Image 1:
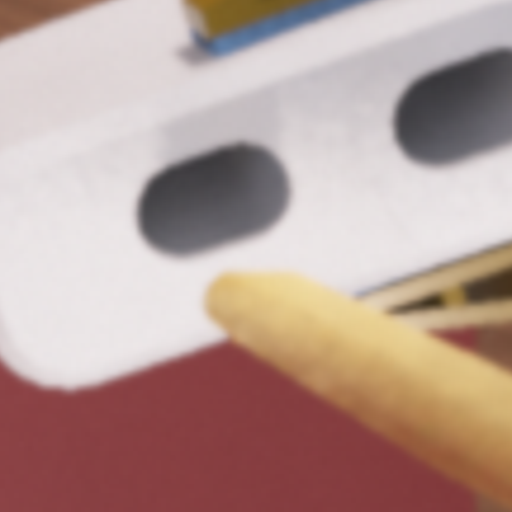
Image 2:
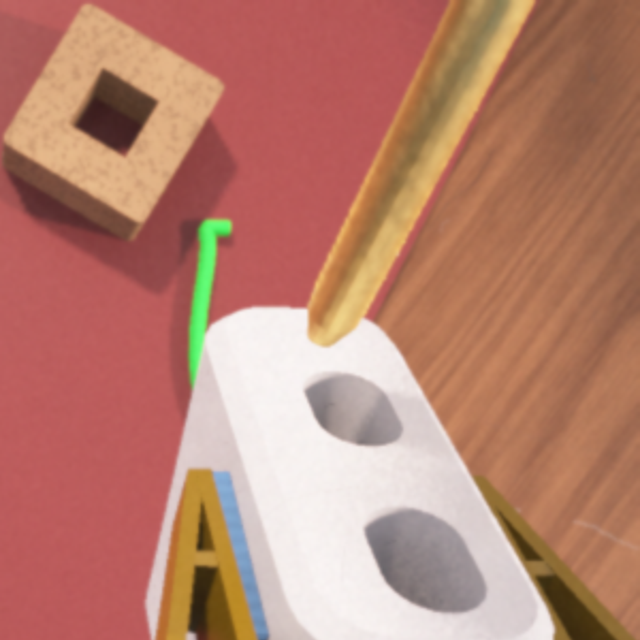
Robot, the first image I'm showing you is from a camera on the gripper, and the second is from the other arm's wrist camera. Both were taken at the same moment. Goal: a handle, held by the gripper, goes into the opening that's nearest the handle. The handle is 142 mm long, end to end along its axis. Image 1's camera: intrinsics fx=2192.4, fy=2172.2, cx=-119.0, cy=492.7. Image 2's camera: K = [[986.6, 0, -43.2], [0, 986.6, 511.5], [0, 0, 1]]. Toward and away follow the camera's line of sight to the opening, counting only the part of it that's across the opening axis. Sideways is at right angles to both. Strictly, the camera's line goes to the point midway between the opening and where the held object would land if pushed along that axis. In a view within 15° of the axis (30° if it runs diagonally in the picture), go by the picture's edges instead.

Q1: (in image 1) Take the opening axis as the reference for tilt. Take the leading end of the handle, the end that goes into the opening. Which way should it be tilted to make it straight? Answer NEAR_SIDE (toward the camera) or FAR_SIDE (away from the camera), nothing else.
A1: NEAR_SIDE
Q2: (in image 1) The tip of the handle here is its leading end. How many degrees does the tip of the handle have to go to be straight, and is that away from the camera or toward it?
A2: 2.3°, toward the camera
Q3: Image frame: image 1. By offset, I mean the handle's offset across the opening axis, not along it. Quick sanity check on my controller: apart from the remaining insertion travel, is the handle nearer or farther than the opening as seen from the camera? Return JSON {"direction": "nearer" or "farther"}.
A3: {"direction": "farther"}
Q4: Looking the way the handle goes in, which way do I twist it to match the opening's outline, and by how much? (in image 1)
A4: Counterclockwise, 23.0°
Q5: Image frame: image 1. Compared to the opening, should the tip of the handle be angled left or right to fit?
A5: Right.
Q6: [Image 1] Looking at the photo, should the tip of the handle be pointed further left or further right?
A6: It should be pointed further right.
